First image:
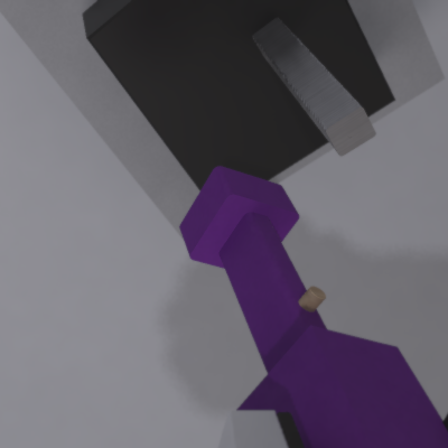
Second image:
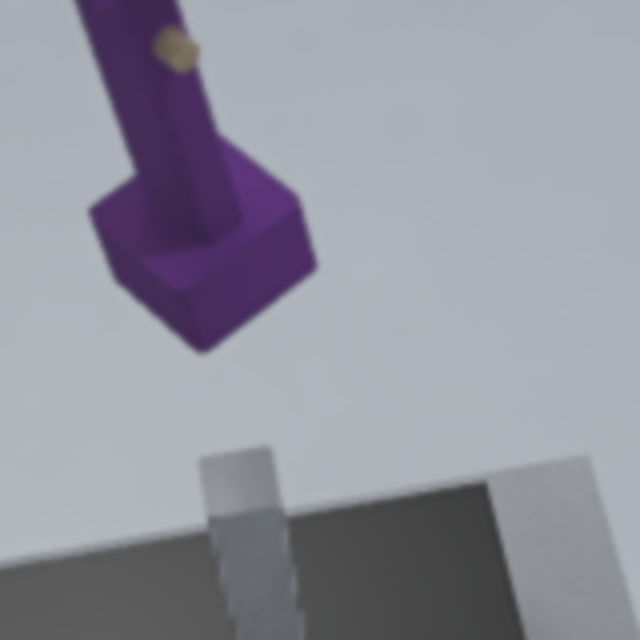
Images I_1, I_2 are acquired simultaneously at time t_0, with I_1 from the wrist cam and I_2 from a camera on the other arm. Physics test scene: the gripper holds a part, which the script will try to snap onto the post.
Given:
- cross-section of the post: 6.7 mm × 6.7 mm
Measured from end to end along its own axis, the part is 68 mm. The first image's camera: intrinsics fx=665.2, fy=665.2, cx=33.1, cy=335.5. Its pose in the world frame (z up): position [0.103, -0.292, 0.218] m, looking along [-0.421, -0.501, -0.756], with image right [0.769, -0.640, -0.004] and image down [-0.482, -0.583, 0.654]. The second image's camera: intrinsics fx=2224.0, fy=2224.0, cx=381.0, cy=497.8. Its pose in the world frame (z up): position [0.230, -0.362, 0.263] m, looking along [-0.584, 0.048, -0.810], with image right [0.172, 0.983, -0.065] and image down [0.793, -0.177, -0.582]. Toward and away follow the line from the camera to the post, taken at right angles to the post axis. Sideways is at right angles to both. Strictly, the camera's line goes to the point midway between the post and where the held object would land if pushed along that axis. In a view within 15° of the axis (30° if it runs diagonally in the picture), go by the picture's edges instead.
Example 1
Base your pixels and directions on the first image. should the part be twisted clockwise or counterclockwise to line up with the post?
clockwise

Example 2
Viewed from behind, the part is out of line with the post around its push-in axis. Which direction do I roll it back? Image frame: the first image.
Clockwise

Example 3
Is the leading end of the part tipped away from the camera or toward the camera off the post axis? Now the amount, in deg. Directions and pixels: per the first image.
5° toward

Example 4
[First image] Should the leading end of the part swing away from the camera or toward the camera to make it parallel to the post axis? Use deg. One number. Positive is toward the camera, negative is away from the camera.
-5
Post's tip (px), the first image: x=351, y=132
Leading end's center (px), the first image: x=229, y=207
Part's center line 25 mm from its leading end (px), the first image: x=270, y=295
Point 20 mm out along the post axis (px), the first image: x=398, y=188
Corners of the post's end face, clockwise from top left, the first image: x=324, y=130, x=362, y=105, x=377, y=134, x=340, y=157
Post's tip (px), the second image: x=239, y=480
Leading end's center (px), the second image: x=215, y=273
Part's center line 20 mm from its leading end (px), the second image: x=165, y=122
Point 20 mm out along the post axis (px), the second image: x=210, y=333
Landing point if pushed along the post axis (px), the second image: x=217, y=281
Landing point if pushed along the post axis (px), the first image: x=228, y=204
